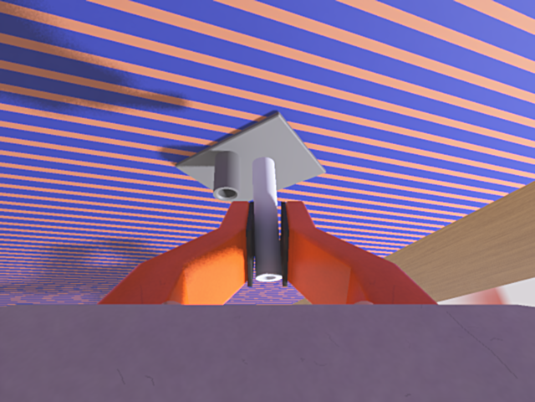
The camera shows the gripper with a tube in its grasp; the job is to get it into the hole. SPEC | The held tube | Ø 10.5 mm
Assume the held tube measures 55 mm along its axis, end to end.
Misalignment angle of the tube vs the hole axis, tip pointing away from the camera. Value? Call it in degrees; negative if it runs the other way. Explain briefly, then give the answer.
If it were straight, the tube would be seen about 53° from end-on
It's seen about 53° from end-on
Its tail end leans 53 - 53 = 0°
Answer: 0

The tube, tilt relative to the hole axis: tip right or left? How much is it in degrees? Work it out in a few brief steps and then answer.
Tip at (263, 164)
50 mm back along its center line: (268, 266)
If it were straight, that would be at (268, 266)
The difference has a component of 0.0 px left
At about 2.54 px/mm, that's 0.0 / 2.54 = 0.0 mm
Its tail end leans asin(0.0 / 50) = 0° that way
Answer: 0 degrees

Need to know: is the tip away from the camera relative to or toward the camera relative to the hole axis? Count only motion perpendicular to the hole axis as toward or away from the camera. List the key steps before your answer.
Tip at (263, 164), hole at (226, 194)
Gap along the axis ≈ 7.4 mm
Pushed straight in, it lands at (262, 151)
Its miss has a component of 42.2 px toward the camera
Scale that way ≈ 1.05 px/mm
Offset = 42.2 / 1.05 = 40.2 mm
Answer: toward
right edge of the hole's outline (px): (235, 194)
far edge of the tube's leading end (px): (262, 170)
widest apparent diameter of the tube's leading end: 22 px
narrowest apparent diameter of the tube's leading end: 13 px
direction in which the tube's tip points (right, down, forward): [-0.05, -0.87, 0.50]
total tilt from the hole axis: 0 degrees
